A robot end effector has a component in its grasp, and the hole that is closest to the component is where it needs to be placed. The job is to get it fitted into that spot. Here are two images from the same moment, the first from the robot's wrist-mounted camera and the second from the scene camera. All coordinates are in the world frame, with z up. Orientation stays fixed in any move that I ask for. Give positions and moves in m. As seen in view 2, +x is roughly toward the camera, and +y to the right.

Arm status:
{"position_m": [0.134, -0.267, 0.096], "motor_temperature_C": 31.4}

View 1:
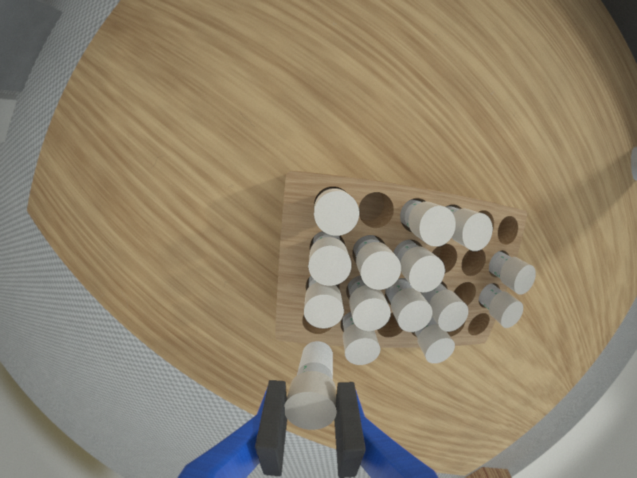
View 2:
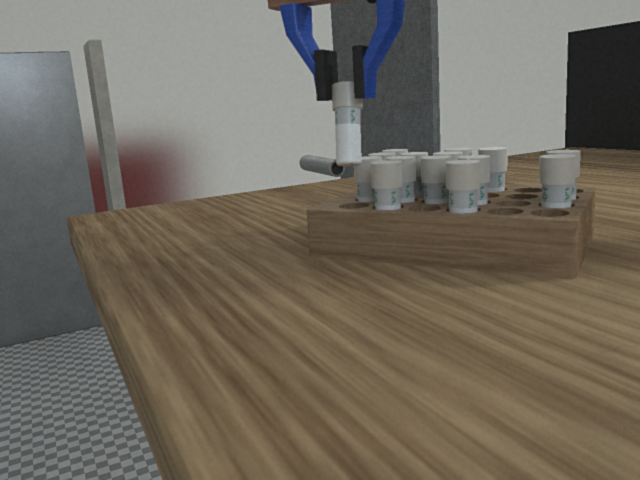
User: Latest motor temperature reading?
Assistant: 31.4 C
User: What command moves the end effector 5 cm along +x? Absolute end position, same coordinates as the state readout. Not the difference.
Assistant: [0.184, -0.267, 0.096]
